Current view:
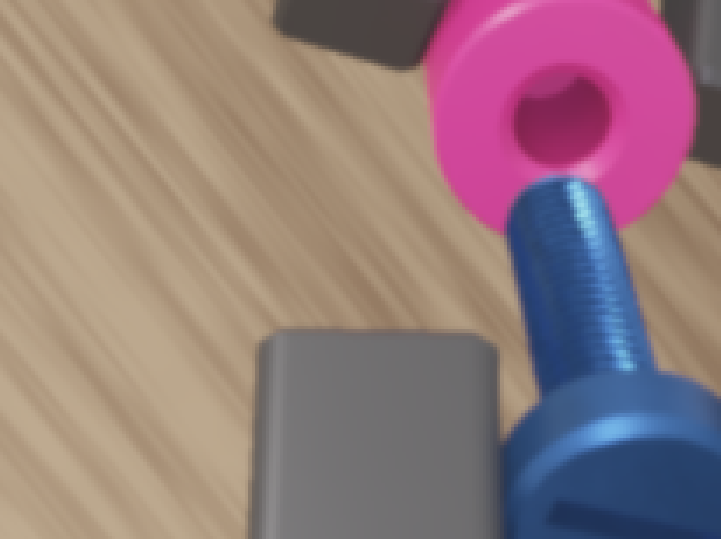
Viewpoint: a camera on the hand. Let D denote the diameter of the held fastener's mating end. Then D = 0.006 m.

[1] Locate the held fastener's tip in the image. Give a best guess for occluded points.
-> (557, 218)

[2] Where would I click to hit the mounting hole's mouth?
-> (564, 126)

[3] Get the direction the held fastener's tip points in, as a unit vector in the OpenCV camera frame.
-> [-0.03, -0.63, 0.77]

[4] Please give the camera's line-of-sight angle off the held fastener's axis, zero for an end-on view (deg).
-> 31

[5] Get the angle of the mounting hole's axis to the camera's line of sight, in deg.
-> 20

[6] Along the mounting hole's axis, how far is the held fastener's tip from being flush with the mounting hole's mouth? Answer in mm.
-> 18 mm

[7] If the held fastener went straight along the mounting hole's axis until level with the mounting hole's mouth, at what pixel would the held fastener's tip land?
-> (528, 115)

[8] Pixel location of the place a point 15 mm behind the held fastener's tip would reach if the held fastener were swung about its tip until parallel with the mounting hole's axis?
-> (590, 336)

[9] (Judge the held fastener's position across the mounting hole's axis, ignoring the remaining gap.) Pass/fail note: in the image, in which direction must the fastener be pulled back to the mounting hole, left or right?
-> Right

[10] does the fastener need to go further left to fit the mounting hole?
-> no

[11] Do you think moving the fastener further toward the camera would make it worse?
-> Yes

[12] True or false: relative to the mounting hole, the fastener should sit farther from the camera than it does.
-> True

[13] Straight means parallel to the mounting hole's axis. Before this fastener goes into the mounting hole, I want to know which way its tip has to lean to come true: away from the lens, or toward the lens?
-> Away from the lens
